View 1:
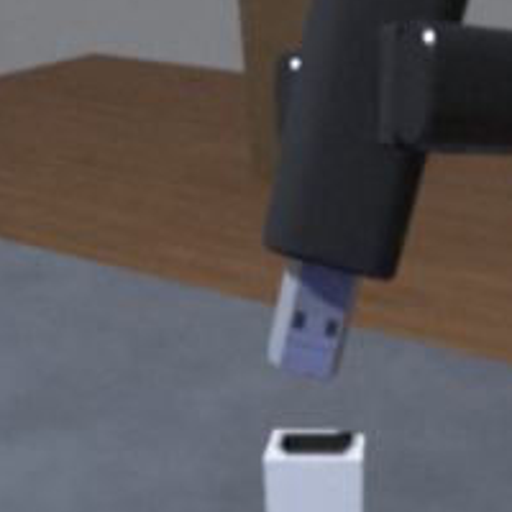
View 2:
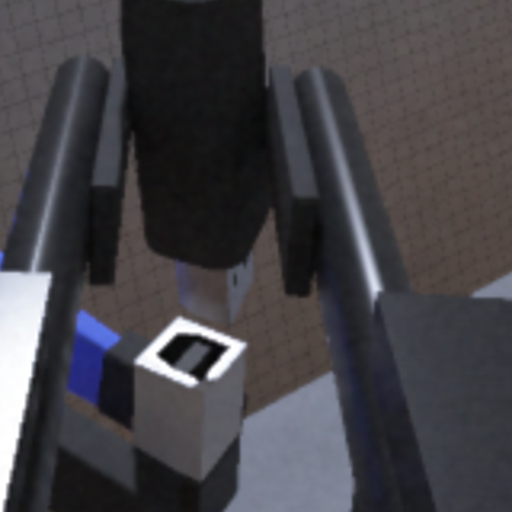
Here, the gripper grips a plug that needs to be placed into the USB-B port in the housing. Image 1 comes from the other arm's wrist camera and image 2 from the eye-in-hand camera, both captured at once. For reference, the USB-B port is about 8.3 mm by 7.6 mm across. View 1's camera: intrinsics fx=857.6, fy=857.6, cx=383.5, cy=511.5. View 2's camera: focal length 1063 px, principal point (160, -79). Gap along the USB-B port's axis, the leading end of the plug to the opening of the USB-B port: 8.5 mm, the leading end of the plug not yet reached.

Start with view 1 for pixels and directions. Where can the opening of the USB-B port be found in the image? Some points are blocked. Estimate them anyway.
(316, 444)
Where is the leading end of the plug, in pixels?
(302, 366)
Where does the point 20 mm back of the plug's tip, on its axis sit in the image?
(345, 184)
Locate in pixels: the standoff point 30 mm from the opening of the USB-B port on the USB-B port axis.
(306, 162)
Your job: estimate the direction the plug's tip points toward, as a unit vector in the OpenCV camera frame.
[-0.26, 0.90, 0.36]
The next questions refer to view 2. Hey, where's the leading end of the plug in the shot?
(215, 294)
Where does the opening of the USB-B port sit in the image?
(191, 353)
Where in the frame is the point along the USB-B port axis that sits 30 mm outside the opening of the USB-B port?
(200, 136)
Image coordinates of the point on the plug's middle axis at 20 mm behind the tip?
(204, 172)
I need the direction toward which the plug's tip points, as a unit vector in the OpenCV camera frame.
[0.08, 0.88, 0.47]
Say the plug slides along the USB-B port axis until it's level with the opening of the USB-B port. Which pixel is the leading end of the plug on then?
(212, 353)
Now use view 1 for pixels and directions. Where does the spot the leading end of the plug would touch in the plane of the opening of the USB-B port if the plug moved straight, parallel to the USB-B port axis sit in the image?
(305, 437)
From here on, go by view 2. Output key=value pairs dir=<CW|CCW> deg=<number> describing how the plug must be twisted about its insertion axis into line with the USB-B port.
dir=CW deg=6.8
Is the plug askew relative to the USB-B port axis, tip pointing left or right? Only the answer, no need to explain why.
Right
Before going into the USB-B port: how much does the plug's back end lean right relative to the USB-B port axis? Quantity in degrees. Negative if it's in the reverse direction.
-5.5
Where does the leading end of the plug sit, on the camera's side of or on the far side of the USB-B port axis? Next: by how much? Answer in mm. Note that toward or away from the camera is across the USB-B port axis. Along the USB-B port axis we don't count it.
0 mm
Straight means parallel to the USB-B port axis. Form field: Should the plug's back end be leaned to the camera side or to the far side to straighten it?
The back end should be leaned 14.0° to the far side.
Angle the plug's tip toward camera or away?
toward
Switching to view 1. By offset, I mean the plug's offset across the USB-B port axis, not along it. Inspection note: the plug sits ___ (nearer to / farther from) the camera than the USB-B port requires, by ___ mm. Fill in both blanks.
Farther from, 2 mm
